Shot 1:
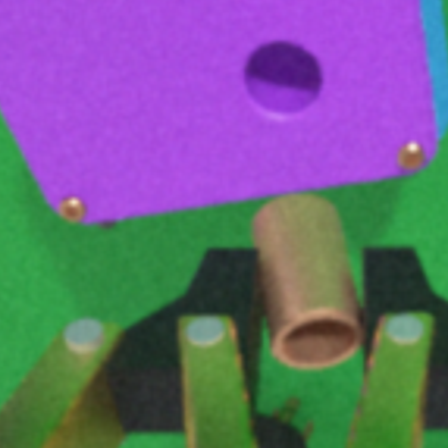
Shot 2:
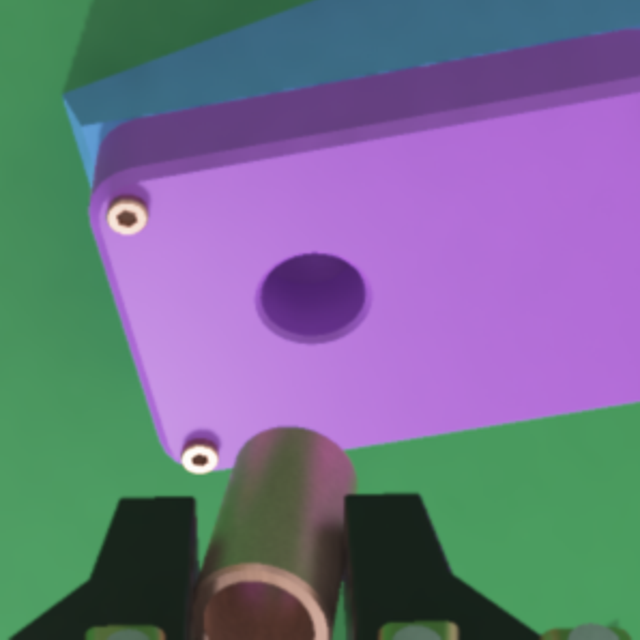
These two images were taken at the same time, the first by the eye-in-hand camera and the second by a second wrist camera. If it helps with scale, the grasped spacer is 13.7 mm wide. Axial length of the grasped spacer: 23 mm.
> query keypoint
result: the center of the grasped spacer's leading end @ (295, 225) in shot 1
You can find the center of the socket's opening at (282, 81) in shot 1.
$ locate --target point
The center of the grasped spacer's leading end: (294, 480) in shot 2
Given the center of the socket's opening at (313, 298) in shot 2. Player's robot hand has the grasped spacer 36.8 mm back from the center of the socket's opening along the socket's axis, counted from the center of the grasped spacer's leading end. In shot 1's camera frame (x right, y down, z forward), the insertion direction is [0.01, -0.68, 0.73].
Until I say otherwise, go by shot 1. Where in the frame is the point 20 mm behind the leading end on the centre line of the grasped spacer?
(316, 327)
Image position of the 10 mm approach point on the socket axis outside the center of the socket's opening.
(278, 109)
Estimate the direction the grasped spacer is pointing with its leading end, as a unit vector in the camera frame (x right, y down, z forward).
[-0.19, -0.79, 0.58]
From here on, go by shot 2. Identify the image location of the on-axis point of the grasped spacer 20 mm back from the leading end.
(263, 608)
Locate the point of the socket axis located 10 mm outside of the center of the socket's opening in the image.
(318, 349)
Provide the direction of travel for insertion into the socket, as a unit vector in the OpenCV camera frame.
[-0.03, -0.49, 0.87]
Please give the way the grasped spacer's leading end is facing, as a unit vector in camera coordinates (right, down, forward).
[0.17, -0.32, 0.93]
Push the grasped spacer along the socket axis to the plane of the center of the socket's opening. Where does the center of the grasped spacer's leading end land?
(281, 268)
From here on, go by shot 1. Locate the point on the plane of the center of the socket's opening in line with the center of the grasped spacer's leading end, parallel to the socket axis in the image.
(307, 107)
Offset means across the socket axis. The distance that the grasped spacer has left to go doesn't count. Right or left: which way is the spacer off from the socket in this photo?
It's off to the right.
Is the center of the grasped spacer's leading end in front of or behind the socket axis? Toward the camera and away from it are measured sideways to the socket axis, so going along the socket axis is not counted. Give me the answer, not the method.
Behind
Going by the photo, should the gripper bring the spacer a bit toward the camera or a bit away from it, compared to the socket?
A bit toward the camera, 4.5 mm.
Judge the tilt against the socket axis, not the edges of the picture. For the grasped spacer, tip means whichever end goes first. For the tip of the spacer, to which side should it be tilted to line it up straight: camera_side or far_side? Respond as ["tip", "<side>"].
["tip", "far_side"]
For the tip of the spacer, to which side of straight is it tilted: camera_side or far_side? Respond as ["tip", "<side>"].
["tip", "camera_side"]
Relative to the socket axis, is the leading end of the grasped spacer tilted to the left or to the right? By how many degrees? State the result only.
Left, 13°
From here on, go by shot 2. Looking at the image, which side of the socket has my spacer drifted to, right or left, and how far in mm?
Left, 3.9 mm
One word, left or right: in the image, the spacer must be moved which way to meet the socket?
right
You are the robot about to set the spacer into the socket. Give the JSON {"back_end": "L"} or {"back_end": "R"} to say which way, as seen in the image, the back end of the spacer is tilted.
{"back_end": "L"}
